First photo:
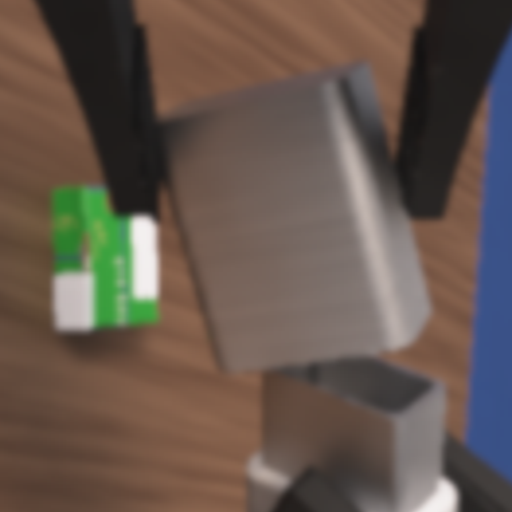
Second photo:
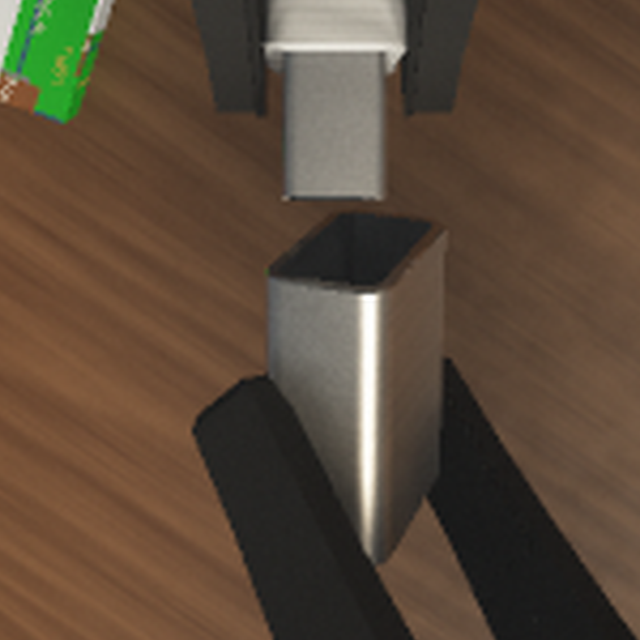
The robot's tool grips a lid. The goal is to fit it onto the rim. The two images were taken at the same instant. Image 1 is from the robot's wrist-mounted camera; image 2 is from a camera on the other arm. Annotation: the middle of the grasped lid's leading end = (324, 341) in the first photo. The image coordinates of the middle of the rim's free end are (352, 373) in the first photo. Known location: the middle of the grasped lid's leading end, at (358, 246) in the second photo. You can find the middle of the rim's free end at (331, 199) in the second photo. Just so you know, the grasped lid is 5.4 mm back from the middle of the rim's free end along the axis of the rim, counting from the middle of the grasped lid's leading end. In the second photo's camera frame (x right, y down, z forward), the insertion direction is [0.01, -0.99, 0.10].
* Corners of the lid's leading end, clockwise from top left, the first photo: (248, 334), (436, 305), (411, 349), (209, 378)
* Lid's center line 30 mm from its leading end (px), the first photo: (263, 114)
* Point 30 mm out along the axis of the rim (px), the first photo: (359, 157)
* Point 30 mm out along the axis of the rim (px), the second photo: (329, 464)
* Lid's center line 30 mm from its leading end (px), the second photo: (356, 480)
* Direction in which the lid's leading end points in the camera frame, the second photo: [0.00, -0.97, -0.23]
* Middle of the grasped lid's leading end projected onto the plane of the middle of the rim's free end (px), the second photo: (359, 199)
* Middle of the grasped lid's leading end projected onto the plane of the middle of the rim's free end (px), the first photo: (323, 378)
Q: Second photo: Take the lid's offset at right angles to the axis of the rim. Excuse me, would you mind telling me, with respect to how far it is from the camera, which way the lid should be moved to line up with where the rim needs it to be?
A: Nearer the camera
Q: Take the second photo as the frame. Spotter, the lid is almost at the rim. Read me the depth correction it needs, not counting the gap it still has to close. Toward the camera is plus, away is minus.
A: +2 mm
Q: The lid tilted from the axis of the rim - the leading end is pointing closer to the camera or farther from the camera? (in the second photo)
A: Closer
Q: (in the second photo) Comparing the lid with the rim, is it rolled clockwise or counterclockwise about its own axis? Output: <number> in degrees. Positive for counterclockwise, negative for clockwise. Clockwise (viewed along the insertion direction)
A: 21
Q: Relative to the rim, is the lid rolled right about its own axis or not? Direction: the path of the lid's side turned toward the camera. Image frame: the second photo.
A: No
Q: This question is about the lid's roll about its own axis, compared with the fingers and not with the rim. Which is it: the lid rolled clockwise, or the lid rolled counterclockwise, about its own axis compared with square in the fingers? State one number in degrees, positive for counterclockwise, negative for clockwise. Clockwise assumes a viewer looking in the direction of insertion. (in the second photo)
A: -19
